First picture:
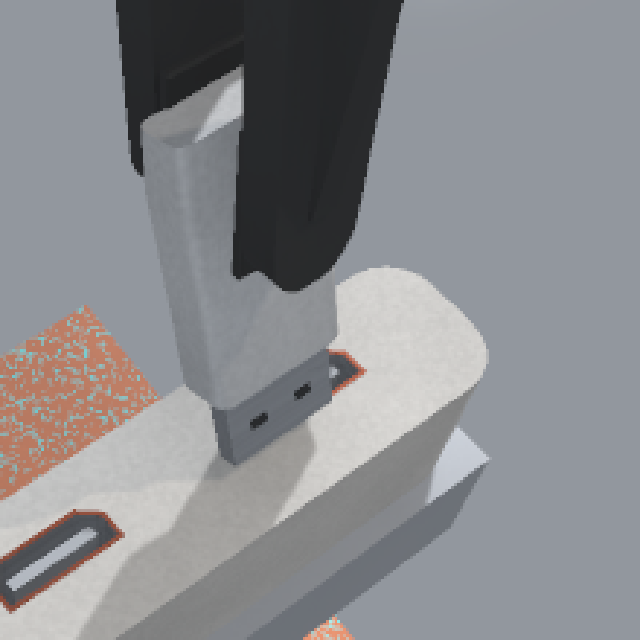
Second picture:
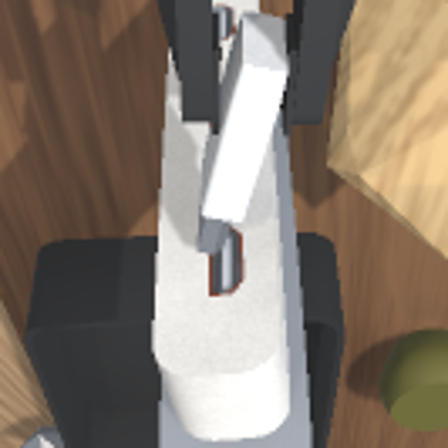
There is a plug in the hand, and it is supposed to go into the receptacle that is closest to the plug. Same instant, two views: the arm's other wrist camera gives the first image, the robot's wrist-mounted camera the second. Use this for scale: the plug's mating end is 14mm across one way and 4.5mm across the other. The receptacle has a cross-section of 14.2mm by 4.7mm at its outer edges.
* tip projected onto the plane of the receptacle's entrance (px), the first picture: [270, 431]
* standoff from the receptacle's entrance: 1.1 mm
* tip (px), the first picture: [271, 426]
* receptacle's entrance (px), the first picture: [301, 387]
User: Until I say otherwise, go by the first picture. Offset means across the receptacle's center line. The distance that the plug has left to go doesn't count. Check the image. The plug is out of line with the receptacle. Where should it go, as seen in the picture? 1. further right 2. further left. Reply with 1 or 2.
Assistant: 1
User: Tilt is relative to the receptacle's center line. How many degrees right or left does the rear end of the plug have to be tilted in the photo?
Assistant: 18° right.
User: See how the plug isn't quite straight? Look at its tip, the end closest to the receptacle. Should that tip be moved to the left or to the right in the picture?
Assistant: Left
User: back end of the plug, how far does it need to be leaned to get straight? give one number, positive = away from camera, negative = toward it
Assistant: -10°
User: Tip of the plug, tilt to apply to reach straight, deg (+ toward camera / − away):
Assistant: -10°
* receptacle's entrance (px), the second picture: [225, 259]
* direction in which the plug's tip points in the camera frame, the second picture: [-0.19, 0.53, 0.83]
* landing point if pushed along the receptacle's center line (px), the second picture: [212, 230]
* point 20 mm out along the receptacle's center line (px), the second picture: [207, 172]
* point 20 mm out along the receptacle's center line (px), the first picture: [338, 266]
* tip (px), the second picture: [211, 225]
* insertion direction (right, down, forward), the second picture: [0.15, 0.50, 0.85]
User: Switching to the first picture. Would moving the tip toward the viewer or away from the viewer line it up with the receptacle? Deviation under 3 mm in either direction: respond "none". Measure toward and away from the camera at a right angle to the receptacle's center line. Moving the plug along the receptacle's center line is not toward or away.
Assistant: away
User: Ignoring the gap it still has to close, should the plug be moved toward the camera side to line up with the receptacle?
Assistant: No
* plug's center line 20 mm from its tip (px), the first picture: [250, 273]
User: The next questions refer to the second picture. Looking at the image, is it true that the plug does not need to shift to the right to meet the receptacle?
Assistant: No
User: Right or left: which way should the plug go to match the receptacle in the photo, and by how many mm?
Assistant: Right, 1.2 mm
